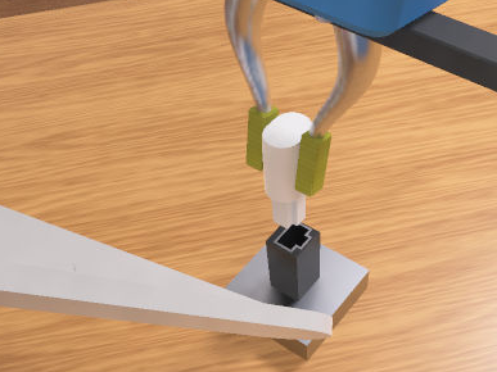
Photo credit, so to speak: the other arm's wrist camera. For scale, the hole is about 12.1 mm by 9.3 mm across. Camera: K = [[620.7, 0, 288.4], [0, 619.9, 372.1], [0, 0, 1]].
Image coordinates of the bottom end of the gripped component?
x=289, y=216
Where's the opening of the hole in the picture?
x=292, y=235
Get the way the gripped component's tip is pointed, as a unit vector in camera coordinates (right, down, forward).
[0.02, 0.49, 0.87]
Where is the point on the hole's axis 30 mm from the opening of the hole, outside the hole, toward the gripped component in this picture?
x=290, y=179
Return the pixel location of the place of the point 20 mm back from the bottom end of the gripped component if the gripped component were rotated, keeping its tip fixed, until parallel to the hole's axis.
x=287, y=176
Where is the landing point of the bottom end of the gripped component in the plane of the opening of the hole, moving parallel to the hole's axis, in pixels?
x=290, y=240
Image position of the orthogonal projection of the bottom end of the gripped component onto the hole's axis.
x=291, y=211
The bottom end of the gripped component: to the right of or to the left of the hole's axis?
Left
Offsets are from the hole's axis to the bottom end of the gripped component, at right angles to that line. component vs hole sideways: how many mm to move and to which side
0.9 mm, right
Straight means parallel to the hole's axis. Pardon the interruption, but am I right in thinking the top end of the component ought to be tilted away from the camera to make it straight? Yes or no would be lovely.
No
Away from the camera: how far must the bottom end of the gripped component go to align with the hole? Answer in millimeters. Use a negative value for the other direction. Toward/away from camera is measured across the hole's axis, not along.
2.3
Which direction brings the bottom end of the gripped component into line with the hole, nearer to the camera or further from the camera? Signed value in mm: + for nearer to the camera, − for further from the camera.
-2.3
